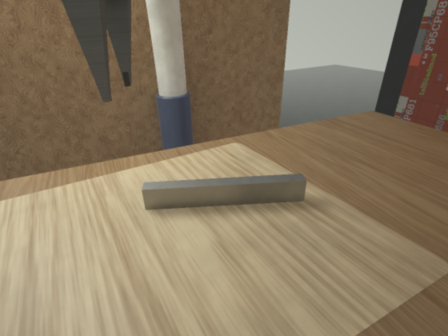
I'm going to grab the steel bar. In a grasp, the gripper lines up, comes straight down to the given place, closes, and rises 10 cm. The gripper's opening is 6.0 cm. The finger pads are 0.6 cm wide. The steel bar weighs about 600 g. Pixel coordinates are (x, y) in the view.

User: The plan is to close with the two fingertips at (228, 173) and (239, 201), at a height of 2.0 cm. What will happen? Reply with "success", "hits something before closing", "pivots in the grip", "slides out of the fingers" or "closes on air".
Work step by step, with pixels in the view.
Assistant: Way in: clear.
The fingers overlap it by 0.6 cm from their tips.
Width at the pads: 1.6 cm
Once gripped, the pads press on it about 5° from head-on.
Weight: about 600 g
Center of mass: (223, 191), 1.1 cm horizontally from the middle of where it's gripped
The pads can hold that.
Answer: success
